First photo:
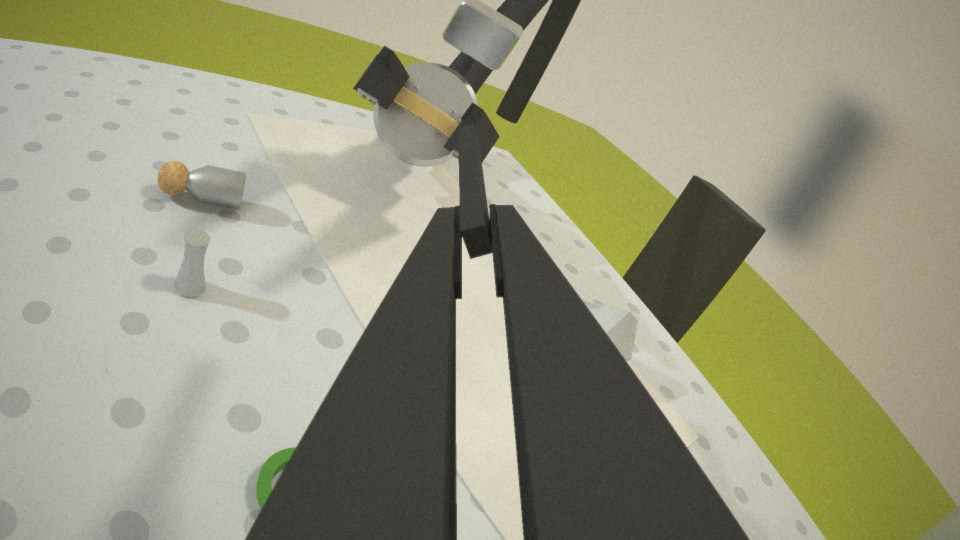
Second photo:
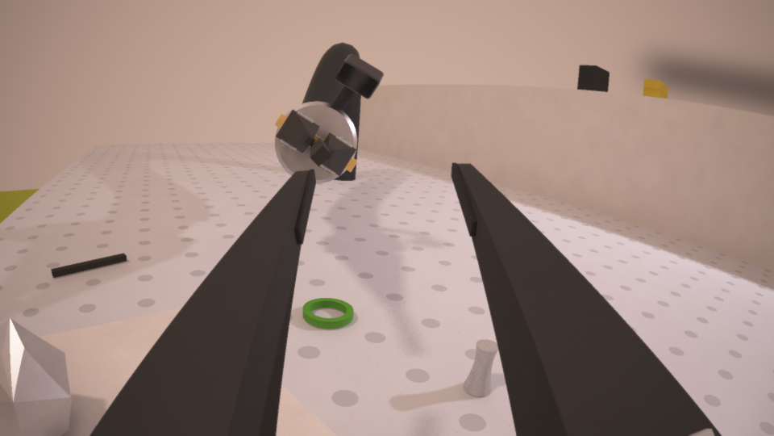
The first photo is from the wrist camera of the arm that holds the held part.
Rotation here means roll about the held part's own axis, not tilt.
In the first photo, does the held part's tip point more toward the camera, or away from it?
Away

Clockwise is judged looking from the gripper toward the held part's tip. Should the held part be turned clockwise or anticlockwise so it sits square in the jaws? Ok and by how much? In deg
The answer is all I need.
Clockwise, 14 degrees

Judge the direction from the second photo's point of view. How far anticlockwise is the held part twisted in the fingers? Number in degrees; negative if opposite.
-14
